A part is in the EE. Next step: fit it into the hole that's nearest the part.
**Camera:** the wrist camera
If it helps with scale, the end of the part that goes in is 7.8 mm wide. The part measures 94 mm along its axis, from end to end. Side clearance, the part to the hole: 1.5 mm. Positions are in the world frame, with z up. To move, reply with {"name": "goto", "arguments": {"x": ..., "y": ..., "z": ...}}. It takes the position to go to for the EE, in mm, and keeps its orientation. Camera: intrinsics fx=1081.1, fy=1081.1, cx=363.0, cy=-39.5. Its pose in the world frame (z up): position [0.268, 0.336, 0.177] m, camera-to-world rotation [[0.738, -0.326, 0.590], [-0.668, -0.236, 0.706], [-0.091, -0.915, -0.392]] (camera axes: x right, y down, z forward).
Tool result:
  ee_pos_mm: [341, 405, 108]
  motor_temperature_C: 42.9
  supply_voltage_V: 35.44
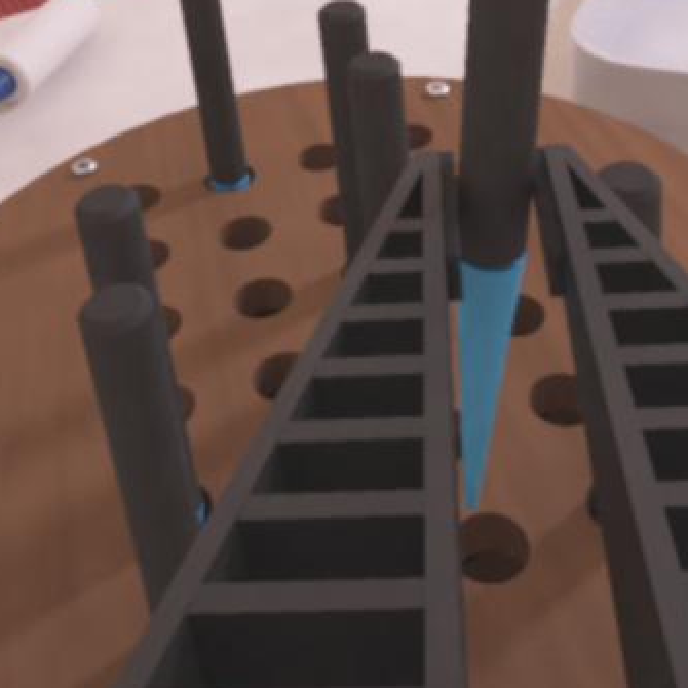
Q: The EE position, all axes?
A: [341, 405, 108]

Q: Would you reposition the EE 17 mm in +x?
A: {"name": "goto", "arguments": {"x": 358, "y": 405, "z": 108}}

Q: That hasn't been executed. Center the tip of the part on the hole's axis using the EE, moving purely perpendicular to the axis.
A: {"name": "goto", "arguments": {"x": 345, "y": 407, "z": 108}}
